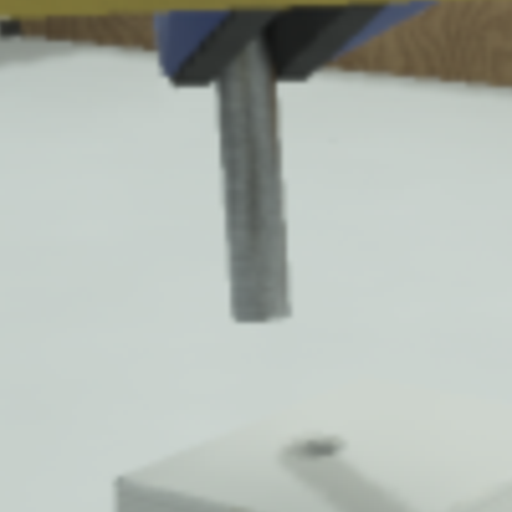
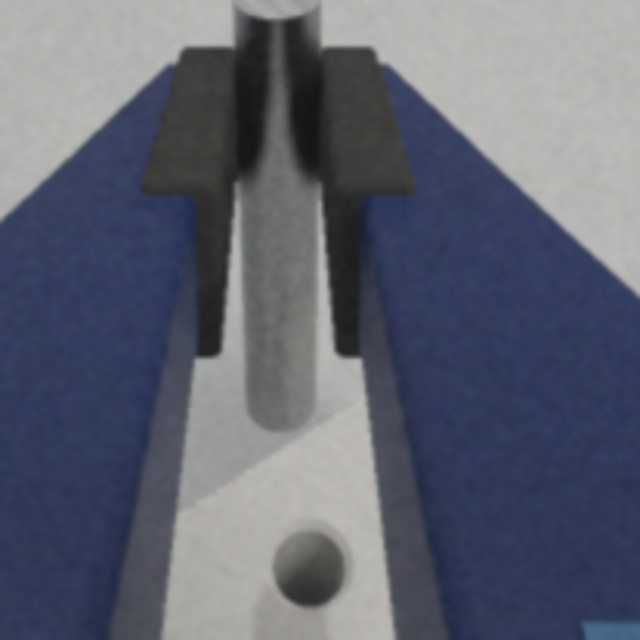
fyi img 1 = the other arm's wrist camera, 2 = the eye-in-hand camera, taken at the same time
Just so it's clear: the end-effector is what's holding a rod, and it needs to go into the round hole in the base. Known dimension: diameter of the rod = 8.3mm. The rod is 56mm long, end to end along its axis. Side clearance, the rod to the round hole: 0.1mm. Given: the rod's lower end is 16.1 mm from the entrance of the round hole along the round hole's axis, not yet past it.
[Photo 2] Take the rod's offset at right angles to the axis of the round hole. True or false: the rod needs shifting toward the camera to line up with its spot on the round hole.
True
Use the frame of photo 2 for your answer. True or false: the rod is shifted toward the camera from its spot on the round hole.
False
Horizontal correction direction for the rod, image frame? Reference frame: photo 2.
right
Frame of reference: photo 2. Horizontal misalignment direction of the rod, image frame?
left
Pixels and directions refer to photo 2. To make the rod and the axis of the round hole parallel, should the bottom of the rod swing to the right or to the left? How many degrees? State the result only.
Left, 1°
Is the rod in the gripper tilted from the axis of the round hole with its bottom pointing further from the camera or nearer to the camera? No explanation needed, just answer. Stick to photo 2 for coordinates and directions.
Nearer
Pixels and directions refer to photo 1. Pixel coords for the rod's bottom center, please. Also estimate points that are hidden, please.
(261, 317)
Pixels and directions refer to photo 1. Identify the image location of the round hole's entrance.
(310, 445)
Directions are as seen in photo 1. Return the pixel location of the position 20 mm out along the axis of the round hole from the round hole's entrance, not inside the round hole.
(308, 305)
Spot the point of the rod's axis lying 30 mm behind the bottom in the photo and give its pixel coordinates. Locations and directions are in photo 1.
(247, 101)
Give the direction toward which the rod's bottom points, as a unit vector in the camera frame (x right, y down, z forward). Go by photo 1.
[0.05, 0.98, 0.21]
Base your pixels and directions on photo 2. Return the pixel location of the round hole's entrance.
(309, 564)
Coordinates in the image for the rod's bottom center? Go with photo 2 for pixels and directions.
(280, 400)
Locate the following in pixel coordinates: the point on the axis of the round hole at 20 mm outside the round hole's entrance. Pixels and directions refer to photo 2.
(312, 470)
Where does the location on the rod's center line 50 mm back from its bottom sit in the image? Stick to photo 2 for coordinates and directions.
(277, 43)
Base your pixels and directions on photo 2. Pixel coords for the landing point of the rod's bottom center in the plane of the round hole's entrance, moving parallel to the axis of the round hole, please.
(280, 475)
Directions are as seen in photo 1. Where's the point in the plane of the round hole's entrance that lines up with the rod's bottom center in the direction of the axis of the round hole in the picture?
(264, 426)
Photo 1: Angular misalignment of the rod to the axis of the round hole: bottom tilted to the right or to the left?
Right
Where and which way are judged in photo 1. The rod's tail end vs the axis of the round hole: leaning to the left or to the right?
Left
